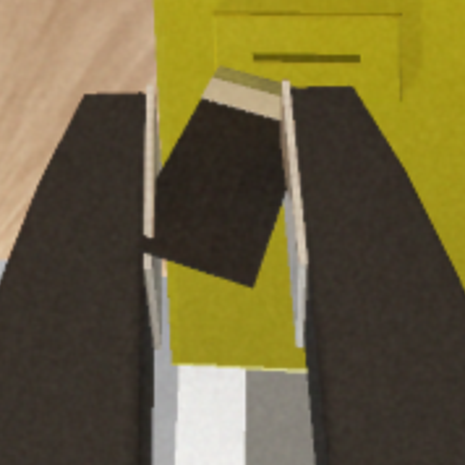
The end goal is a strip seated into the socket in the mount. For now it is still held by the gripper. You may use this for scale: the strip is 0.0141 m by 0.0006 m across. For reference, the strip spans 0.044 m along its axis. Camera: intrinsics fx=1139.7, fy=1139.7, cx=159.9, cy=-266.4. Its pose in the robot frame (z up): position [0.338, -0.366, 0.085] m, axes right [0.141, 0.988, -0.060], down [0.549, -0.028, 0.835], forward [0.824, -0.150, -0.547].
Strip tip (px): x=268, y=80
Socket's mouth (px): x=306, y=59
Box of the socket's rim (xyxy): [253, 54, 360, 64]
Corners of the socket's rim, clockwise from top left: x=253, y=54, x=360, y=55, x=360, y=64, x=253, y=62
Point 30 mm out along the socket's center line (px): x=301, y=167
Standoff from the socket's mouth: 3.3 mm
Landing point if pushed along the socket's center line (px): x=269, y=70

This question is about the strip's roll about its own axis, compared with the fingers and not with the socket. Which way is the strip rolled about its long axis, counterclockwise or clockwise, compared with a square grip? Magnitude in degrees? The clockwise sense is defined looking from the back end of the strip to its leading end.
Clockwise, 12 degrees

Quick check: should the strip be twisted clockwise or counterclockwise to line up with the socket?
counterclockwise

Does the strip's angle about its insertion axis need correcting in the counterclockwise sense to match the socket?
Yes.

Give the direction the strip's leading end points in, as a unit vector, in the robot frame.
[0.75, 0.14, -0.65]

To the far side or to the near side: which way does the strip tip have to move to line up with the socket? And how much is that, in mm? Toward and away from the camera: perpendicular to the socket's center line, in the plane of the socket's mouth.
Near side, 2.4 mm

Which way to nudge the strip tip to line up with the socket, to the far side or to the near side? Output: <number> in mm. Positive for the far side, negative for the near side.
-2.4

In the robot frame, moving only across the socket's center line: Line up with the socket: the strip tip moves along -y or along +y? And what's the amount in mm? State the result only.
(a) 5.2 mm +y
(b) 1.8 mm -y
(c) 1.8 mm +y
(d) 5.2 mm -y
a

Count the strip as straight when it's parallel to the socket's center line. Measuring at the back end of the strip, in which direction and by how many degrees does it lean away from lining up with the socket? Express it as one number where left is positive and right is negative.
+8°

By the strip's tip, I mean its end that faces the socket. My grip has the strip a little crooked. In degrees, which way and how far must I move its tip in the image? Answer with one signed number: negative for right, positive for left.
8°

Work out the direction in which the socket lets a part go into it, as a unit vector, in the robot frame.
[0.76, 0.00, -0.65]

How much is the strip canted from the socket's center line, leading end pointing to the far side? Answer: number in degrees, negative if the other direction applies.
-1

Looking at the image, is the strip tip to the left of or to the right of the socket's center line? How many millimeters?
Left, 5.0 mm

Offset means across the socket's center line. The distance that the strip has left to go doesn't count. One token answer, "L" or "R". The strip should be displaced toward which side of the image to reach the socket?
R
